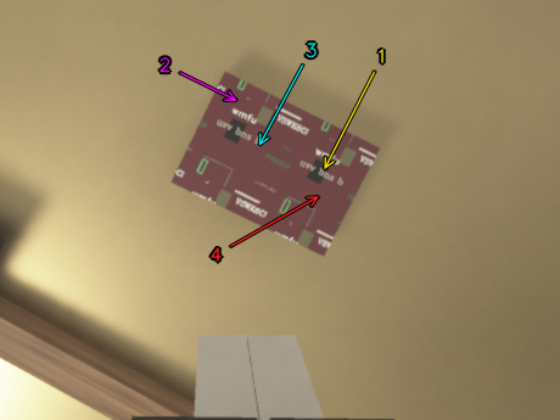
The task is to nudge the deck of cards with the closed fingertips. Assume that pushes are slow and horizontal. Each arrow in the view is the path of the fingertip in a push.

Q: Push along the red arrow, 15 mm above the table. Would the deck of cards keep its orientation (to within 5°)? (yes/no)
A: no
